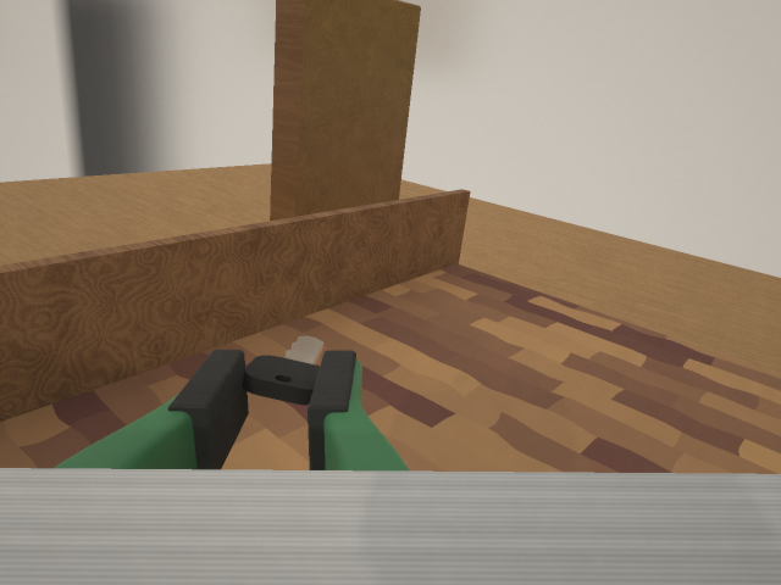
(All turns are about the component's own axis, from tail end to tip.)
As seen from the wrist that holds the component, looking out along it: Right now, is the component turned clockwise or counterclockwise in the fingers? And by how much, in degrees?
12 degrees clockwise

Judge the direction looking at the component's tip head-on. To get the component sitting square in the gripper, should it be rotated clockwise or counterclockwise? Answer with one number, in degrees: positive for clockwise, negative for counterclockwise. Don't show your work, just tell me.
12
